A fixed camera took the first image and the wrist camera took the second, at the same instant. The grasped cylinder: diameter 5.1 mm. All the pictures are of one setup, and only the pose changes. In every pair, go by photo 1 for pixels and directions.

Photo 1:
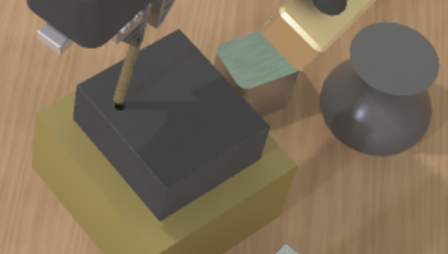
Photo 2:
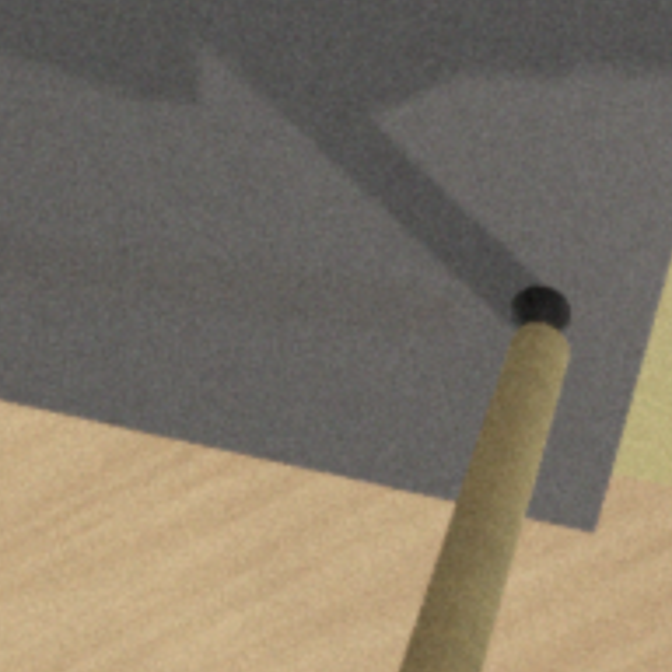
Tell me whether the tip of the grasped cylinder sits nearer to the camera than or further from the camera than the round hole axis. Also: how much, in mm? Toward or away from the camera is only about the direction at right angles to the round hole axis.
Further, 0.8 mm
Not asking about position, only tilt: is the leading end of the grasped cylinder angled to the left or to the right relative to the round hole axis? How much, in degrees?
Left, 5°
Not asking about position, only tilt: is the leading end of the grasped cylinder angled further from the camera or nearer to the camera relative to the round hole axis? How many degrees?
Nearer, 8°
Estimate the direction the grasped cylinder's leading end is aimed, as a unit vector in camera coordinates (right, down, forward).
[-0.22, 0.70, 0.68]

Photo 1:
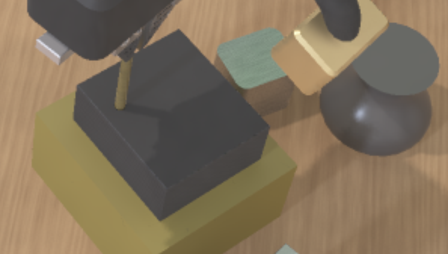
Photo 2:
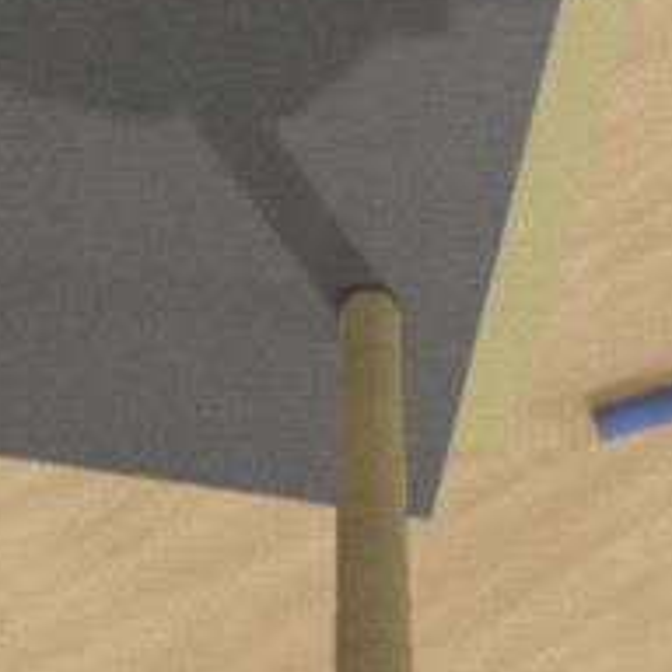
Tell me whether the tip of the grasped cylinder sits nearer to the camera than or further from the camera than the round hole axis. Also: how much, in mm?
0.0 mm
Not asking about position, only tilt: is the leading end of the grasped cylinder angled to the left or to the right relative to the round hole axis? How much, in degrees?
0°
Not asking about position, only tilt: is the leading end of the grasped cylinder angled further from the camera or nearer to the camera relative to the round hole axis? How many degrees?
0°
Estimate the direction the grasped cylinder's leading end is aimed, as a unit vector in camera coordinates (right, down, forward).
[-0.11, 0.61, 0.79]

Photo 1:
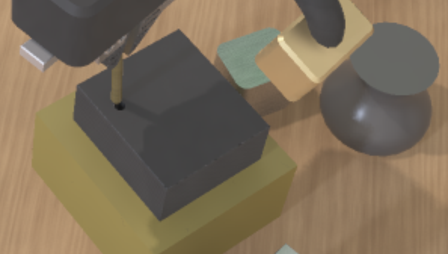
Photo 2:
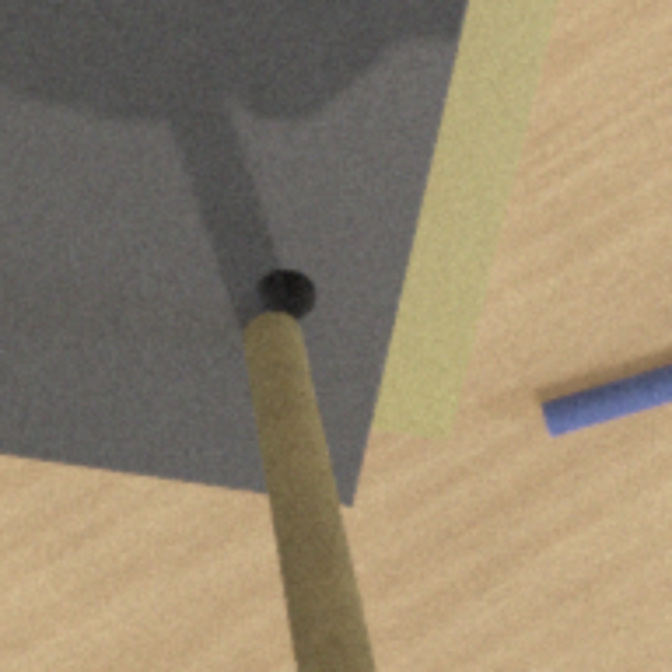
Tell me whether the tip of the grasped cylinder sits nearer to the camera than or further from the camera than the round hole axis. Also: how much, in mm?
Further, 2.9 mm
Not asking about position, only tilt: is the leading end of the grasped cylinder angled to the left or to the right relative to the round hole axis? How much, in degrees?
Right, 3°
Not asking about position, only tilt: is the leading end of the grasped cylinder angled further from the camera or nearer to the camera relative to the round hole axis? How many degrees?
Further, 9°
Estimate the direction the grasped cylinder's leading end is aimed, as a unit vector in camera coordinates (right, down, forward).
[-0.03, 0.50, 0.87]

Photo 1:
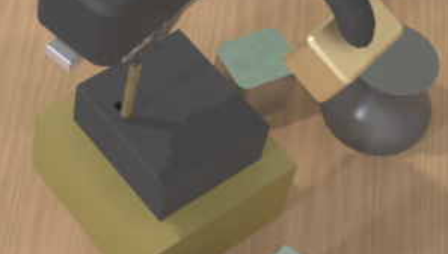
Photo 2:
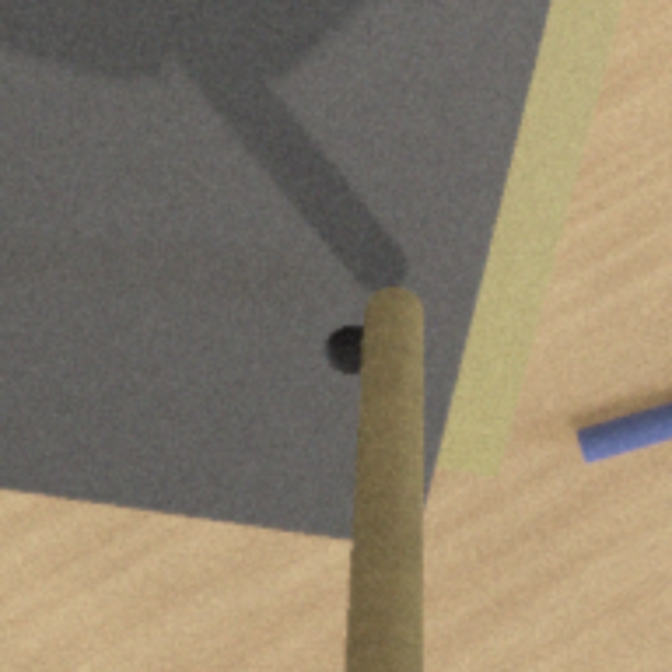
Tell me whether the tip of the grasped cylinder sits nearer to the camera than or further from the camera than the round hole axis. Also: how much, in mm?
Nearer, 6.8 mm
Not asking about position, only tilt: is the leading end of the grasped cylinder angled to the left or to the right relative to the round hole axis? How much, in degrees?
Left, 1°
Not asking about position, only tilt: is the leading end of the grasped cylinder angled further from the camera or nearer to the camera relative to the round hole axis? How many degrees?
Nearer, 2°
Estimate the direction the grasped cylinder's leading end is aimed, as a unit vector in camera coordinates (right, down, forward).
[-0.13, 0.63, 0.76]
